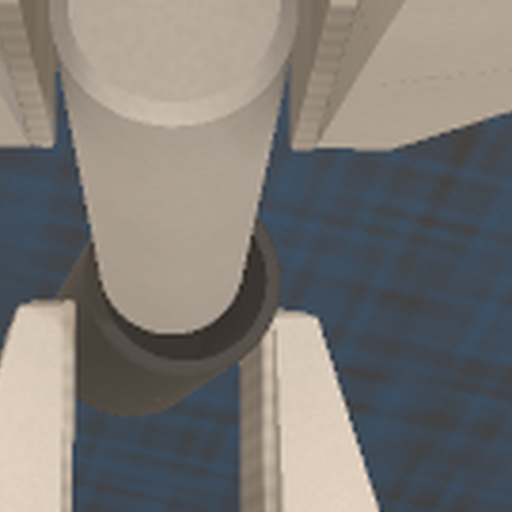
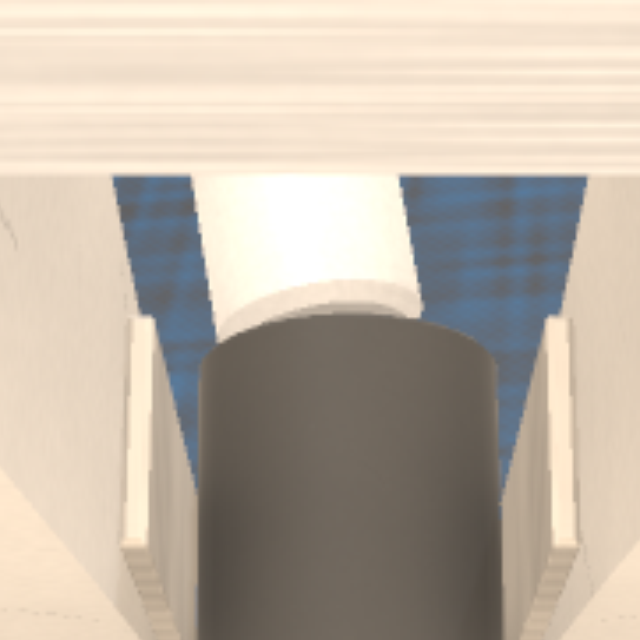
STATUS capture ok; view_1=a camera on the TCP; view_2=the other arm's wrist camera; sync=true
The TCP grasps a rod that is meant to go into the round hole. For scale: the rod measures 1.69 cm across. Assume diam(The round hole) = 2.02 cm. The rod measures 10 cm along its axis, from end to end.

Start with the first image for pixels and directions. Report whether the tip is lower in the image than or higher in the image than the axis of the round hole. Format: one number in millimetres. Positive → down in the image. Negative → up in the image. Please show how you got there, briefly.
Tip at (171, 264), round hole at (183, 276)
Gap along the axis ≈ 3.0 mm
Pushed straight in, it lands at (167, 269)
Its miss has a component of 7.4 px up in the image
Scale that way ≈ 8.27 px/mm
Offset = 7.4 / 8.27 = 0.9 mm
Answer: -0.9

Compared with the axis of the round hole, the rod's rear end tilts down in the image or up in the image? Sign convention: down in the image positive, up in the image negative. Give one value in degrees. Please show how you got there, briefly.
Tip at (171, 264)
50 mm back along its center line: (172, 168)
If it were straight, that would be at (254, 170)
The difference has a component of 1.1 px up in the image
At about 10.53 px/mm, that's 1.1 / 10.53 = 0.1 mm
Its rear end leans asin(0.1 / 50) = 0° that way
Answer: 0

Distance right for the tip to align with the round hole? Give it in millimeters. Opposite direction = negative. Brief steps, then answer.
Tip at (171, 264), round hole at (183, 276)
Gap along the axis ≈ 3.0 mm
Pushed straight in, it lands at (167, 269)
Its miss has a component of 16.6 px left
Scale that way ≈ 8.28 px/mm
Offset = 16.6 / 8.28 = 2.0 mm
Answer: 2.0

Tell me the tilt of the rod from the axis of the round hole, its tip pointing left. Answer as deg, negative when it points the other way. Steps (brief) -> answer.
Tip at (171, 264)
50 mm back along its center line: (172, 168)
If it were straight, that would be at (254, 170)
The difference has a component of 81.1 px left
At about 10.66 px/mm, that's 81.1 / 10.66 = 7.6 mm
Its rear end leans asin(7.6 / 50) = 9° that way, so its tip points right
Answer: -9
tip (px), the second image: (322, 339)
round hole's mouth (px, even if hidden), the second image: (347, 369)
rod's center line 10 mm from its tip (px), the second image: (303, 226)
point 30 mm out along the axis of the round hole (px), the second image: (344, 32)
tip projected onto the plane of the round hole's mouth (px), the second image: (322, 373)

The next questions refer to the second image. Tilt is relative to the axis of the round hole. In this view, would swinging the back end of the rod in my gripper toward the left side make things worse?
Yes

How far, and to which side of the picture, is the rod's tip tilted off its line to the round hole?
9° to the right
